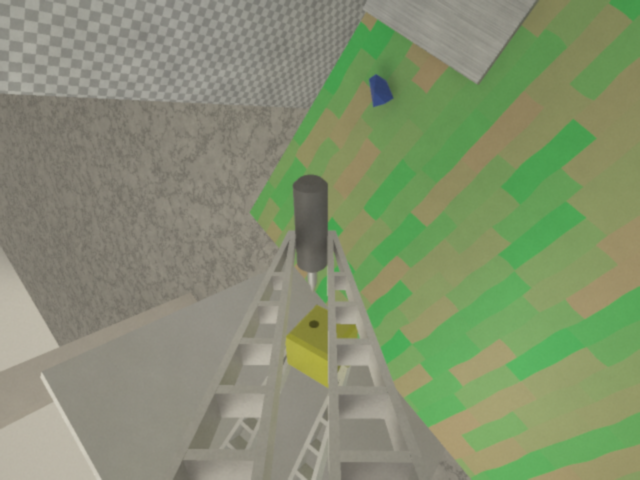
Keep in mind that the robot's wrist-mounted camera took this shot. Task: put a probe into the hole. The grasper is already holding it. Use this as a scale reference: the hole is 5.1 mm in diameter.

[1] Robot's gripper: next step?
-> Move the probe 3.4 mm further from the camera. Then push it straight in.
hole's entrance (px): (314,324)
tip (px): (313,291)
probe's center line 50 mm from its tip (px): (310,189)
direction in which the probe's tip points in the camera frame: [0.01, 0.82, 0.57]
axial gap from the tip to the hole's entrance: 24.2 mm
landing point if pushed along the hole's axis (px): (313,329)
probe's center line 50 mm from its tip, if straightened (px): (310,189)
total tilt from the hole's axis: 0.0°
